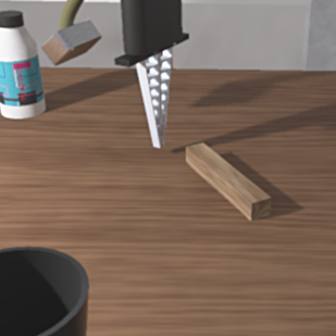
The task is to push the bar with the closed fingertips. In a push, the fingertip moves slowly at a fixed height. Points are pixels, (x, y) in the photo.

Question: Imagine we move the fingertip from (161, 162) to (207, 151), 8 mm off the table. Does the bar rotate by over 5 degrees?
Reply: Yes

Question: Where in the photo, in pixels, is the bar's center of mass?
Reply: (225, 178)
